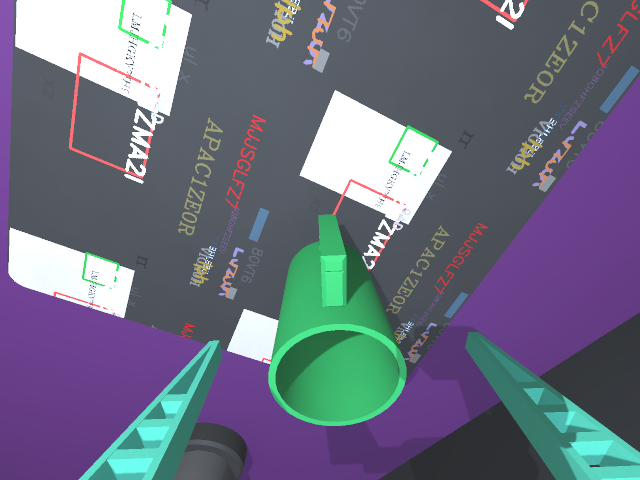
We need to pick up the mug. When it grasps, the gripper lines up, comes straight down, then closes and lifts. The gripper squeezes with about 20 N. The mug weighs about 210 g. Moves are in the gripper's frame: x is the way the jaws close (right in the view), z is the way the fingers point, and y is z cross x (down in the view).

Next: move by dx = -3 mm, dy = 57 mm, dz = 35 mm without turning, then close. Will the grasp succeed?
No.
